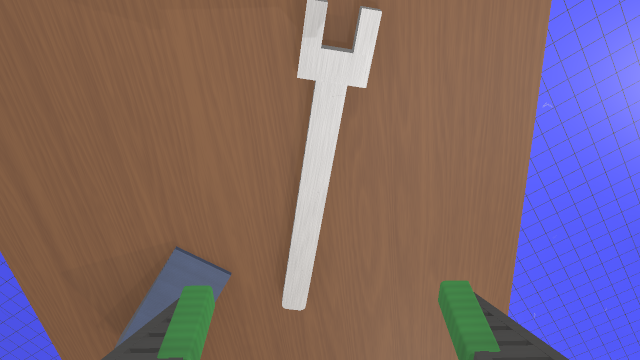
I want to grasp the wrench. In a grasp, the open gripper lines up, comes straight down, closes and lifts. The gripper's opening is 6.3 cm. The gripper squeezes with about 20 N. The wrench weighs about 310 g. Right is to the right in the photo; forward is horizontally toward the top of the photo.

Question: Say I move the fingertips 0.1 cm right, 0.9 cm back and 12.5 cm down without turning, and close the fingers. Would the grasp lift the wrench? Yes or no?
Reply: No

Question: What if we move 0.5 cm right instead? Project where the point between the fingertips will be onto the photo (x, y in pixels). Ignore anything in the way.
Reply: [343, 293]

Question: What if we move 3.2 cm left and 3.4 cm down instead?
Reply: [232, 226]

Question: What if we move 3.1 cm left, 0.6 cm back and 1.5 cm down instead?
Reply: [228, 276]

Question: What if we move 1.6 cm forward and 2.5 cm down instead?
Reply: [324, 198]

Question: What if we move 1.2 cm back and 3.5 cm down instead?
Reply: [323, 251]

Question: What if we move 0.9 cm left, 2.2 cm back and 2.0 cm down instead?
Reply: [298, 300]

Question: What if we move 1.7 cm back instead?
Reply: [326, 336]
